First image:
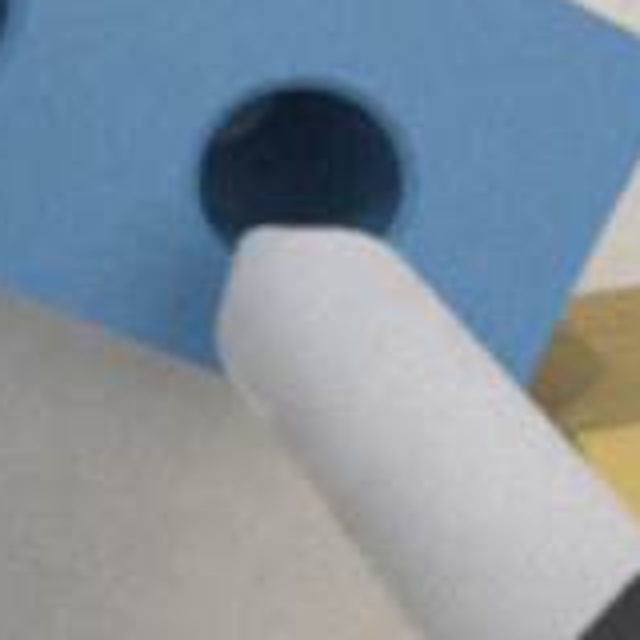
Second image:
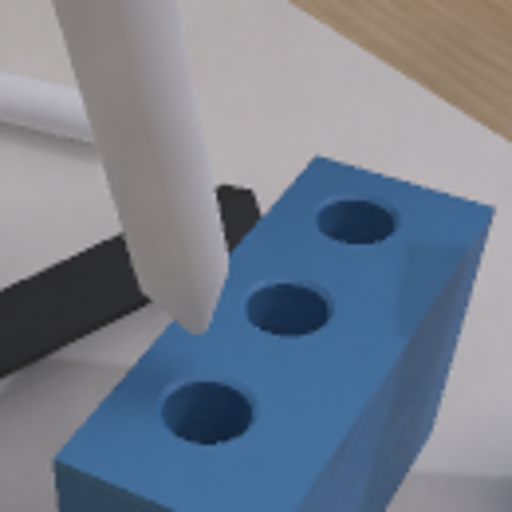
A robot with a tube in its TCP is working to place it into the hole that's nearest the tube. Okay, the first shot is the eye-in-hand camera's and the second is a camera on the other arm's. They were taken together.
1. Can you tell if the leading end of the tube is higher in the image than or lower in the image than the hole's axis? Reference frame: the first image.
Lower

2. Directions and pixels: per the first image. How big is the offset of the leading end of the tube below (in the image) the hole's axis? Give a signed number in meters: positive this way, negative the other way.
0.001

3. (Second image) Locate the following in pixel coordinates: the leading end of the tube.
[197, 326]

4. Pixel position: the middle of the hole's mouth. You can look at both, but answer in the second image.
[207, 407]

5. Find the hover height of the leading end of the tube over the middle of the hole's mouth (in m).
0.010

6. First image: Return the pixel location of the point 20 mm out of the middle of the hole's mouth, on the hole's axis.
[366, 255]

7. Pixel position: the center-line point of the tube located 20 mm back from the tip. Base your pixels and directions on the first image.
[384, 400]

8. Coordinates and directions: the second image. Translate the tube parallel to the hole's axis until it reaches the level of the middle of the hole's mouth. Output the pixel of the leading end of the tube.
[195, 386]

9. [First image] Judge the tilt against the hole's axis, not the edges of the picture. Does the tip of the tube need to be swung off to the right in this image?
Yes.

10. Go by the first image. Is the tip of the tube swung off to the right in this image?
No.

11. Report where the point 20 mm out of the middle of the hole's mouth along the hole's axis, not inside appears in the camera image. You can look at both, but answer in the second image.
[213, 285]

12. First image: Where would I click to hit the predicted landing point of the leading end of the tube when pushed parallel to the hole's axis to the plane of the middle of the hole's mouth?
[235, 214]

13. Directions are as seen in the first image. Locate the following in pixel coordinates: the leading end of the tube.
[262, 250]

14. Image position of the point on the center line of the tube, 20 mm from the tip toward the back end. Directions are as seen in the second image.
[167, 207]

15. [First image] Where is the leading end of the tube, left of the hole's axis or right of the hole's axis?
Left

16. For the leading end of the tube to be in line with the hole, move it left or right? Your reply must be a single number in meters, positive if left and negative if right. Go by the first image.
-0.004

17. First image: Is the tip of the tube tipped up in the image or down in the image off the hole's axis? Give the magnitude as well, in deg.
12° up

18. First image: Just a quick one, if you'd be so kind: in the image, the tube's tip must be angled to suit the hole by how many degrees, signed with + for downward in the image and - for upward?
+12°

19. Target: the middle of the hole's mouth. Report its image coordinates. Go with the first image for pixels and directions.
[304, 185]

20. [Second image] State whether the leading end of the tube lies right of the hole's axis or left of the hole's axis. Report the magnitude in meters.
0.002 m left

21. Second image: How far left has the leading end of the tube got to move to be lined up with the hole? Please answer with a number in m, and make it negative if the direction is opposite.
-0.002
